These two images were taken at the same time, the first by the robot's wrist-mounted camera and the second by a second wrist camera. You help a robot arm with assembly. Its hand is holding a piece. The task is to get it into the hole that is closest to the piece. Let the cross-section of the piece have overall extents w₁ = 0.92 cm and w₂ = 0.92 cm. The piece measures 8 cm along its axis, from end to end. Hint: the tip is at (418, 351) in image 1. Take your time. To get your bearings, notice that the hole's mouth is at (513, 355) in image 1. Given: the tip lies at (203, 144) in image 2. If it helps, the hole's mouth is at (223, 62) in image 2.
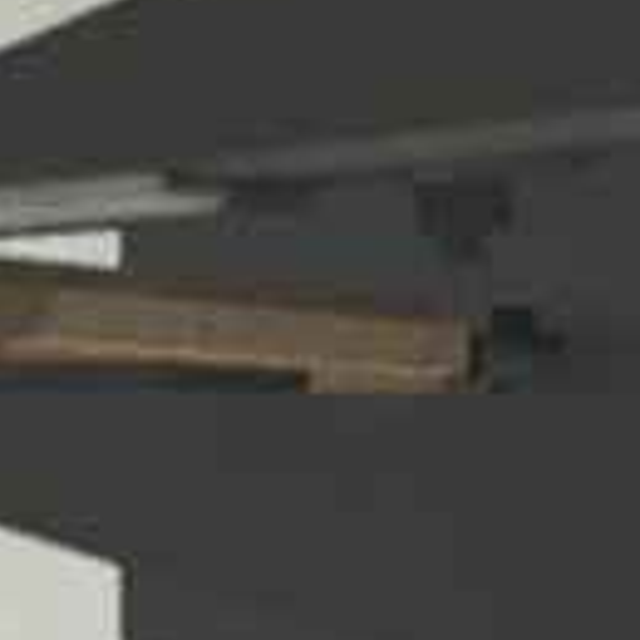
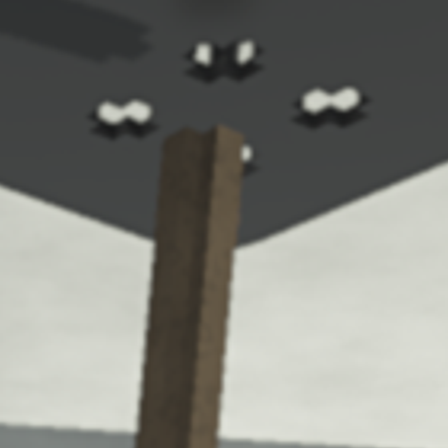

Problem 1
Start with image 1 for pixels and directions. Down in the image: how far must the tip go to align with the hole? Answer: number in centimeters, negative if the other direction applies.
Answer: -0.02
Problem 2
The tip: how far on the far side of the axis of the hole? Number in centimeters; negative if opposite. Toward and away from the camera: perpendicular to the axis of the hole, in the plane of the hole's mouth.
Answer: 0.24
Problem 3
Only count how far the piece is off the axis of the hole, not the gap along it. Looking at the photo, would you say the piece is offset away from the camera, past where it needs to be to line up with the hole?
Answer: Yes
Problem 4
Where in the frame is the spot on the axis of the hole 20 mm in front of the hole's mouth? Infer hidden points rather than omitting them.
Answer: (364, 344)
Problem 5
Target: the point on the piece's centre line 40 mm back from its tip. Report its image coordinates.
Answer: (90, 323)
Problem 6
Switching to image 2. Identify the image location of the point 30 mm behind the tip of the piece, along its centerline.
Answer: (182, 382)
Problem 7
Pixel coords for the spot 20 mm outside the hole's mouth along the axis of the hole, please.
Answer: (211, 219)
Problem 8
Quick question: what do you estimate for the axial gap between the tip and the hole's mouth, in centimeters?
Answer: 0.96 cm
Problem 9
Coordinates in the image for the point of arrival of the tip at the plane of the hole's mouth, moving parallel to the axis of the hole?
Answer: (209, 70)
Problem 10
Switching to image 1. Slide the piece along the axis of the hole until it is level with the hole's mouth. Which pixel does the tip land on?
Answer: (487, 355)
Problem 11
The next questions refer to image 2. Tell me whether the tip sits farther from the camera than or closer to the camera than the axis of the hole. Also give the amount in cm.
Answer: farther, 0.18 cm
